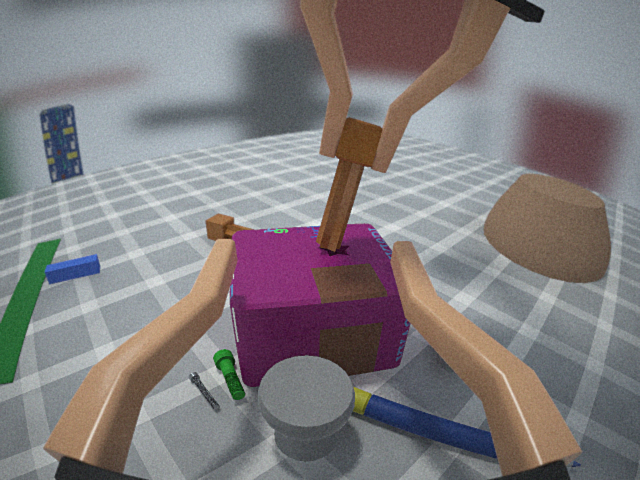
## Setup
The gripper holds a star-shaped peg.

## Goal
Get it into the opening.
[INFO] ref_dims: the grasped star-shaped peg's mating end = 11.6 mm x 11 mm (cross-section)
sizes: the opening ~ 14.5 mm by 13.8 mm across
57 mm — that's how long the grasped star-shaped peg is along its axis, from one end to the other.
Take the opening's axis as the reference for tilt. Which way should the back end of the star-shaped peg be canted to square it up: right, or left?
It should be canted left.
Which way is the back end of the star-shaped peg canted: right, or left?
It's canted right.
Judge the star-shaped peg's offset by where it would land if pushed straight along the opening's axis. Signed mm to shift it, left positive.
-4 mm
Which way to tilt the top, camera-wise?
Toward the camera.
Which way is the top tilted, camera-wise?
Away from the camera.
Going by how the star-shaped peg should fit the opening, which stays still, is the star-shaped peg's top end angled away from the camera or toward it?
The top end is angled 11 degrees away from the camera.
